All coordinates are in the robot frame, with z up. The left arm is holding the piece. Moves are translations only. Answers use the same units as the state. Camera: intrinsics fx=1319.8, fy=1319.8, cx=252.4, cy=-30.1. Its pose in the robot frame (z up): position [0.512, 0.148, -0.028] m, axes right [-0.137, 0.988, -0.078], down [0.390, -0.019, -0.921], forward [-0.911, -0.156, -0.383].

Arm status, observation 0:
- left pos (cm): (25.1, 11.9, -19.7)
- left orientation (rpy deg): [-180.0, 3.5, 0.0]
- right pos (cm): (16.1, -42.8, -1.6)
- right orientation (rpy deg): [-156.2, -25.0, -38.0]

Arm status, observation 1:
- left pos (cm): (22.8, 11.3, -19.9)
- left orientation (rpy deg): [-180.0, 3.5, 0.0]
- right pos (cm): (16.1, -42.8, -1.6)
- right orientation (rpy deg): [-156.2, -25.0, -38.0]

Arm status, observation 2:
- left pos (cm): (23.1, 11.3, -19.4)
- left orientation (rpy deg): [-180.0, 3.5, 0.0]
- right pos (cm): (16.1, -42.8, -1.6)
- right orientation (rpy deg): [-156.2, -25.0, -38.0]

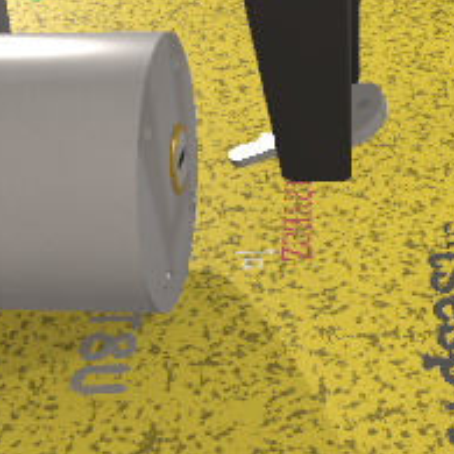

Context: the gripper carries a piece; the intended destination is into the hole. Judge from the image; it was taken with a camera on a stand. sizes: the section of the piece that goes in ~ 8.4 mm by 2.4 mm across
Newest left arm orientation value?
[-180.0, 3.5, 0.0]
